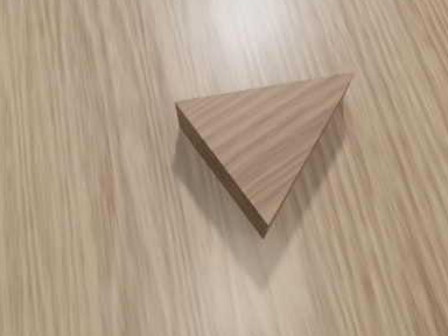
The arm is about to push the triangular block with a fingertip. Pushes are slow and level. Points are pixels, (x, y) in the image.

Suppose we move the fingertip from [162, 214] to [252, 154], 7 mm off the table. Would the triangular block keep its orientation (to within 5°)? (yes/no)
yes

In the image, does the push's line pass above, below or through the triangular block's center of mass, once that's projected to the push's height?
Through it

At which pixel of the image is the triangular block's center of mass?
[264, 141]

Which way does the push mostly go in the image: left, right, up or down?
right
